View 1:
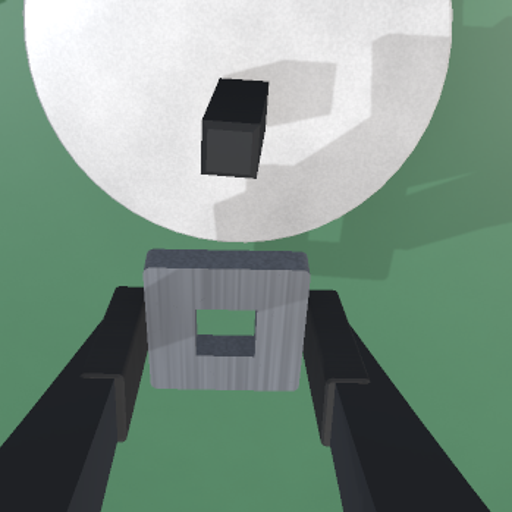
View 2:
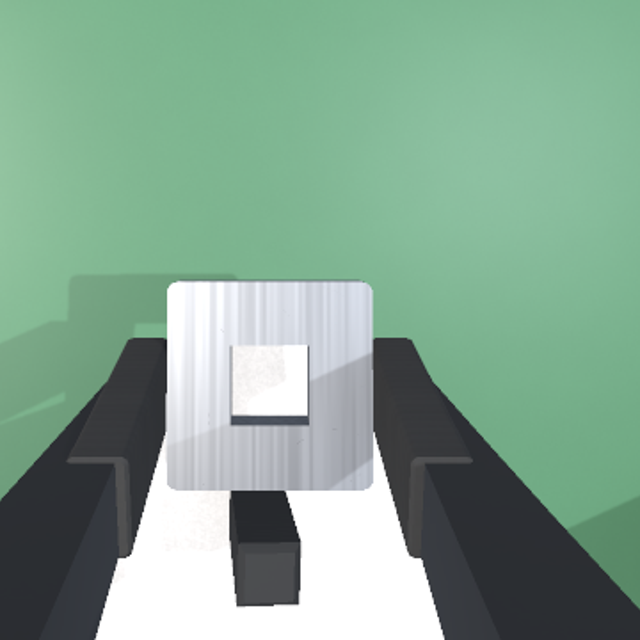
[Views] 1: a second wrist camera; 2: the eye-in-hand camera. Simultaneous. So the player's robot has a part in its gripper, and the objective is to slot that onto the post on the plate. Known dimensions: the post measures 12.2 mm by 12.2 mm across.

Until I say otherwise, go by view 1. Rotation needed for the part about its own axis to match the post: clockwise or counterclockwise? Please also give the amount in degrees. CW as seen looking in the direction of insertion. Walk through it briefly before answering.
Across its leading end, its midline runs from (150, 311) to (301, 314)
Matched to the post, that would run from (150, 310) to (301, 315)
So it's rolled about 1° counterclockwise
=> Clockwise, 1°
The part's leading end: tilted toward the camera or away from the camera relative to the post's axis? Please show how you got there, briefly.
Leading end at (225, 312)
10 mm back along its center line: (225, 340)
If it were straight, that would be at (221, 337)
The difference has a component of 1.5 px away from the camera
At about 3.51 px/mm, that's 1.5 / 3.51 = 0.4 mm
Its tail end leans asin(0.4 / 10) = 2° that way, so its leading end points toward the camera
=> Toward
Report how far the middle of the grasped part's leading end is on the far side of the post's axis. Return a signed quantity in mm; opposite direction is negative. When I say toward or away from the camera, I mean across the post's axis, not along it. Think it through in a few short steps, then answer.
View 1: leading end at (225, 312), post at (228, 152)
View 2: leading end at (269, 377), post at (269, 578)
Let g be the gap along the axis, d the offset away from view 1's camera, and s the offset to the right in view 1
s ≈ 7.5 mm
In view 1 it looks 36.2 mm out along the axis: 0.38 g + 0.92 d - 0.06 s = 36.2
In view 2 it looks -32.5 mm out along the axis: 0.47 g - 0.82 d - 0.32 s = -32.5
Solving: g = 3.2 mm, d = 38.5 mm
=> 38.5
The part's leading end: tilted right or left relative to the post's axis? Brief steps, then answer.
Leading end at (225, 312)
10 mm back along its center line: (225, 340)
If it were straight, that would be at (221, 337)
The difference has a component of 4.9 px right
At about 4.41 px/mm, that's 4.9 / 4.41 = 1.1 mm
Its tail end leans asin(1.1 / 10) = 6° that way, so its leading end points left
=> Left
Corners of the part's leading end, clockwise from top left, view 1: (146, 247), (308, 250), (296, 369), (154, 367)
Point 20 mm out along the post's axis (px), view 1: (217, 192)
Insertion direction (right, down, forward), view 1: [0.12, -0.54, 0.83]
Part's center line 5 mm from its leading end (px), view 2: (269, 382)
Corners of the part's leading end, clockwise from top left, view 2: (173, 279), (366, 279), (367, 476), (171, 476)
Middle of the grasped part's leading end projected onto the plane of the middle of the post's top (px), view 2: (268, 373)
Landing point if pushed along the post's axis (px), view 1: (227, 305)
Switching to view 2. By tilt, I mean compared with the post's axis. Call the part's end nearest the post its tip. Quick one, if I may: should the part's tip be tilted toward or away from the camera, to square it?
Toward
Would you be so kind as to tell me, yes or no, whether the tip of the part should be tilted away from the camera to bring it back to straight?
No
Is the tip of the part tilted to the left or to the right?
The tip is tilted to the right.
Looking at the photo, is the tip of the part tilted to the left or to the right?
To the right.
